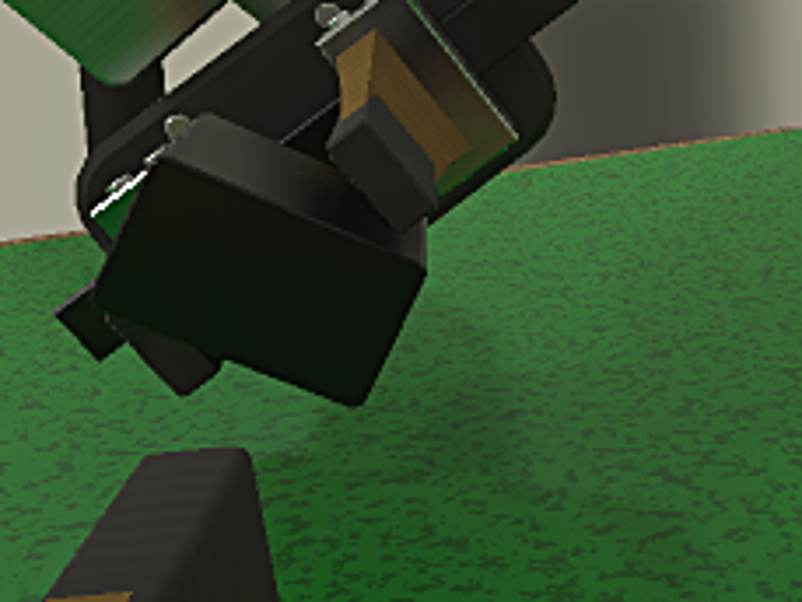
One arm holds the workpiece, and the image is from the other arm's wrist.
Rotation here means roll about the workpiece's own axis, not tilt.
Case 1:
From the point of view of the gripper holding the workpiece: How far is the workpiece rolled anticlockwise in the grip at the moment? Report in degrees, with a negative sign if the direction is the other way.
-27
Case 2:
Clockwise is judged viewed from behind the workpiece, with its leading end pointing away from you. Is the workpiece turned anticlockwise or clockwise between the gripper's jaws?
clockwise
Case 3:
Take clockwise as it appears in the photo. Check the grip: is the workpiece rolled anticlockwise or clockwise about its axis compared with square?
anticlockwise
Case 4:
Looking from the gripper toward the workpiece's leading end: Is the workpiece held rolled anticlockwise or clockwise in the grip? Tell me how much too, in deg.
clockwise, 27°
